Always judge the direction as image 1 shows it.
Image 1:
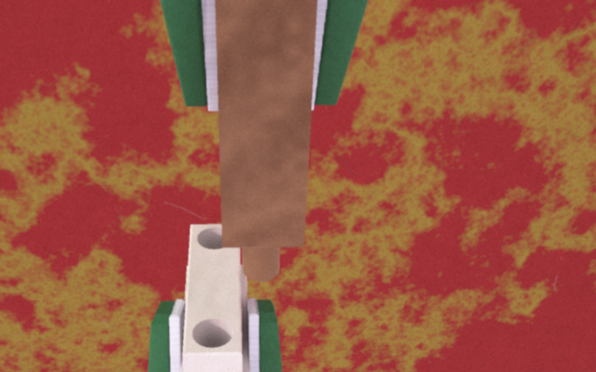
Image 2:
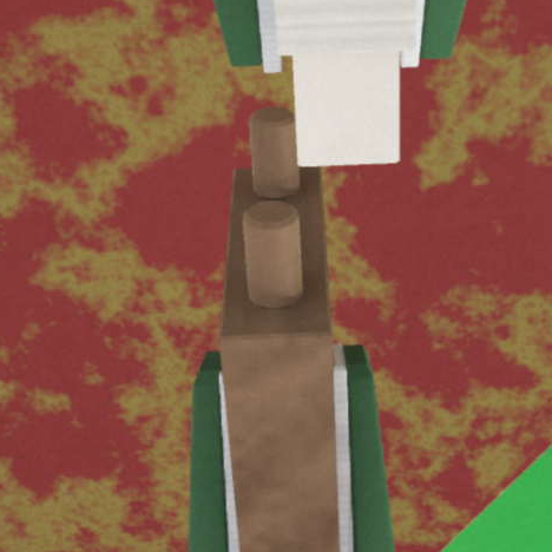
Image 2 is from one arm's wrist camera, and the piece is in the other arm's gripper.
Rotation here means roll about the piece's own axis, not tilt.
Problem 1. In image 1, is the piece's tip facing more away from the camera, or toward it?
Away
